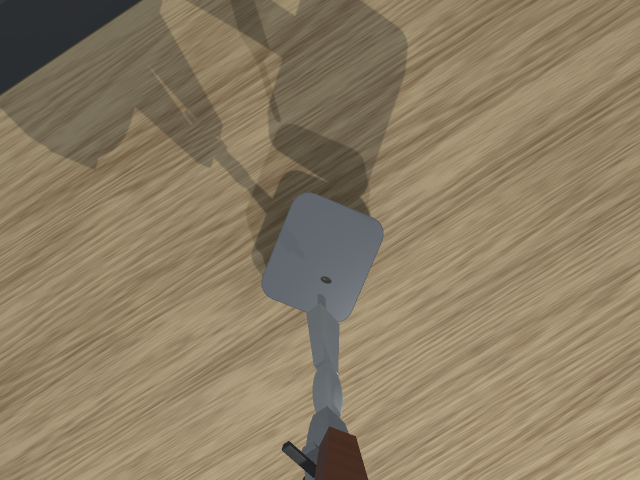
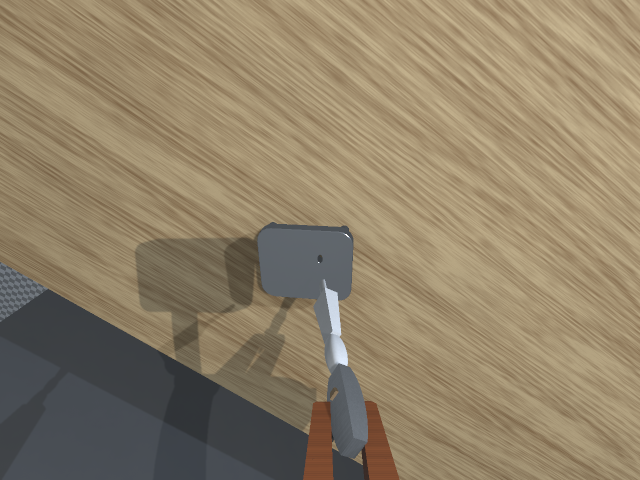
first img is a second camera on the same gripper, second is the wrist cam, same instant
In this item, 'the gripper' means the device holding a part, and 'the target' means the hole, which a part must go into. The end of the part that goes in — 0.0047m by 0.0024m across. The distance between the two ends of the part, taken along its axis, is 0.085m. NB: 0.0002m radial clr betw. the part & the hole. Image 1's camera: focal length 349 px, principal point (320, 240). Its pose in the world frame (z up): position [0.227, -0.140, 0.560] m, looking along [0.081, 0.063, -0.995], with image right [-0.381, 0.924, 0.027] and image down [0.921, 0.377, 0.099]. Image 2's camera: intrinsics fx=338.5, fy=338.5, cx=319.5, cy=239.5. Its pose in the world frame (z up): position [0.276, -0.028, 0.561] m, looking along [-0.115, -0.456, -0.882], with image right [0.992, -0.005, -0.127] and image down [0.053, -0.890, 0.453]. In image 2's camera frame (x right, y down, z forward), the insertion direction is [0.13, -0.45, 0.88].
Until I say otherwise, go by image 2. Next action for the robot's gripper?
Swing the part's rear end 11° left and 7° away from the camera, pivoting on its tip. Turn it 28° counterclockwise, as seen from its rear end. Shift the part 0.4 cm left and 0.1 cm toward the camera. Then slide it straight in.

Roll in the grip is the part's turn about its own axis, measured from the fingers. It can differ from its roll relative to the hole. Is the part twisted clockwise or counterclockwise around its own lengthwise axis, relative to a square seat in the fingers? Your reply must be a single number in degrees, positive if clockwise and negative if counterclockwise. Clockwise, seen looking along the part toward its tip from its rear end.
28
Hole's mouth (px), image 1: (326, 280)
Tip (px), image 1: (321, 298)
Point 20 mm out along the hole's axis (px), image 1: (328, 290)
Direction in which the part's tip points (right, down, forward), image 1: [-0.02, -0.33, 0.94]
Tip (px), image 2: (322, 283)
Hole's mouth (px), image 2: (320, 259)
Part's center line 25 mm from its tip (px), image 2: (327, 312)
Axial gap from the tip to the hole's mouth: 2.0 cm
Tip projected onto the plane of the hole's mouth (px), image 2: (326, 261)
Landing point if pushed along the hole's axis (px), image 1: (320, 286)
